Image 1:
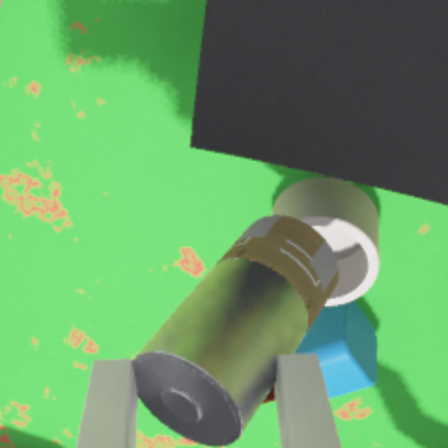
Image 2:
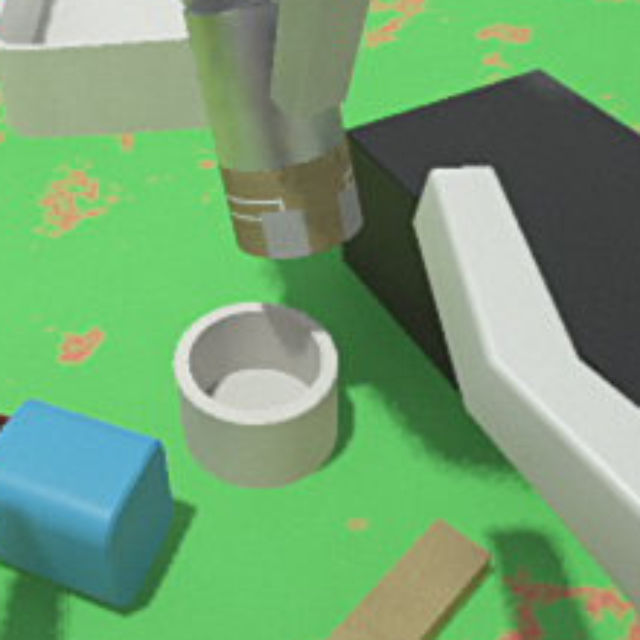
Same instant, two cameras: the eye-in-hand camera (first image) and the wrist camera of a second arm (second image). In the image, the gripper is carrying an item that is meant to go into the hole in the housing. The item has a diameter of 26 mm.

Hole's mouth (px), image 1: (320, 264)
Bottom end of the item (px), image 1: (290, 260)
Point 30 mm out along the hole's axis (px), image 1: (312, 341)
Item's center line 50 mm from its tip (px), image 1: (183, 402)
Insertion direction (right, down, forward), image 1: [0.17, -0.72, 0.67]
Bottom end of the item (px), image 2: (298, 231)
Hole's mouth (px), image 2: (254, 358)
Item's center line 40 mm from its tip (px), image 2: (258, 44)
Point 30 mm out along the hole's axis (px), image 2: (247, 245)
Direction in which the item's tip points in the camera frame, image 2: [0.24, 0.93, 0.28]
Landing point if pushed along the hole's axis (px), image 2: (300, 302)
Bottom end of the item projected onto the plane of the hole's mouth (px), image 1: (297, 213)
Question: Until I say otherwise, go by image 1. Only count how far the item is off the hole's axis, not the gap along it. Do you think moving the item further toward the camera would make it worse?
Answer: Yes
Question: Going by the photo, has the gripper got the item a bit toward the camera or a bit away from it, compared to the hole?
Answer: A bit toward the camera, 17 mm.
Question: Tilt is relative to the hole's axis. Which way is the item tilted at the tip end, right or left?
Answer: Right
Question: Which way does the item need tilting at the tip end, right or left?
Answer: Left
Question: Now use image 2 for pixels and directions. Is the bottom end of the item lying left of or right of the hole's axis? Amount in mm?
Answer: Right, 10 mm
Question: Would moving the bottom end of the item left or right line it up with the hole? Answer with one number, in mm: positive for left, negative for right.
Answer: 10
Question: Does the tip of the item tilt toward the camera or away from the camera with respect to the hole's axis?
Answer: Toward
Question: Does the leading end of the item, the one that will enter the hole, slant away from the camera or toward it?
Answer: toward
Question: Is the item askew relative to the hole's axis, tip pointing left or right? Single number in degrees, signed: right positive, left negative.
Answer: 9
